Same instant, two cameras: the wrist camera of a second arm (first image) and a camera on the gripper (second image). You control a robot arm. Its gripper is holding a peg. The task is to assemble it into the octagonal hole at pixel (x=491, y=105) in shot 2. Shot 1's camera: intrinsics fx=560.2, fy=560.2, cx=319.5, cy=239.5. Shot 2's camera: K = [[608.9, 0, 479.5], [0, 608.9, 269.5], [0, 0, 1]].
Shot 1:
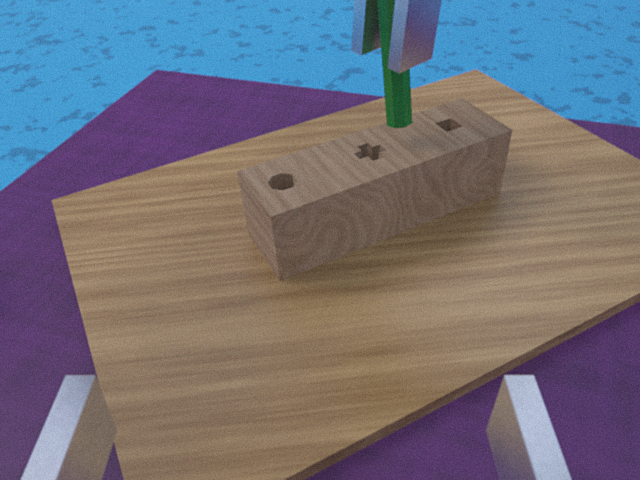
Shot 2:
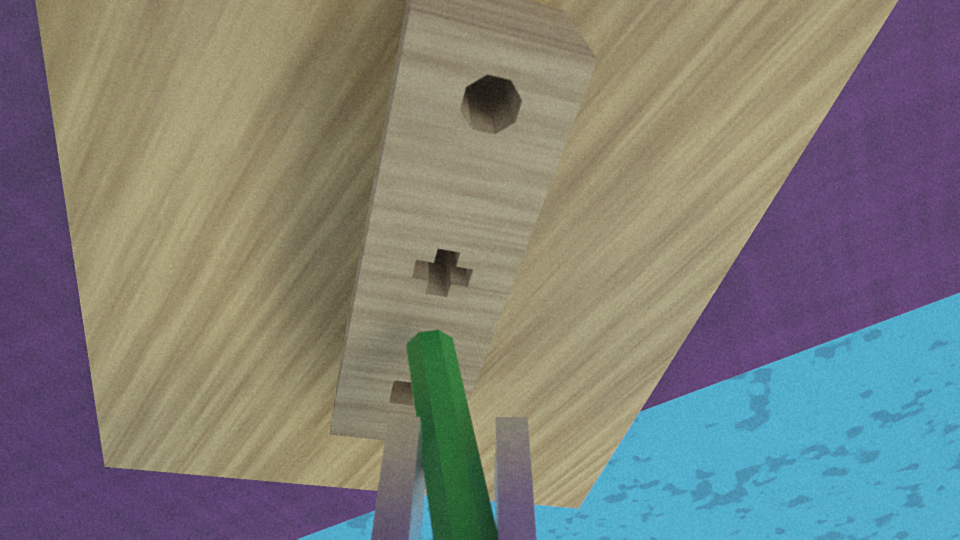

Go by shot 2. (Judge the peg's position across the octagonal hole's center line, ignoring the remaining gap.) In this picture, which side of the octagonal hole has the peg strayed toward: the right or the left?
It has strayed toward the left.
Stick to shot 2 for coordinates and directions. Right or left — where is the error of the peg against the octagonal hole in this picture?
Left
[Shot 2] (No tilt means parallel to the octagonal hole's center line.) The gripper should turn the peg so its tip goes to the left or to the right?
So the tip goes to the right.
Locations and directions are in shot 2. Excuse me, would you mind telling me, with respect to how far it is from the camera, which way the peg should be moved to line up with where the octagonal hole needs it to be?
Nearer the camera
